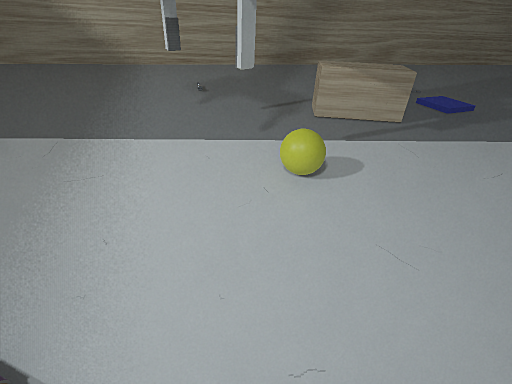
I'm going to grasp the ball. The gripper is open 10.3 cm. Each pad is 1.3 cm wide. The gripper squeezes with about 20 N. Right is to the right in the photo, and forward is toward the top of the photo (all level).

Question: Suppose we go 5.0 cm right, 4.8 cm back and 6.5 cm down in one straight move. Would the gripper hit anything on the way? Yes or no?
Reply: Yes
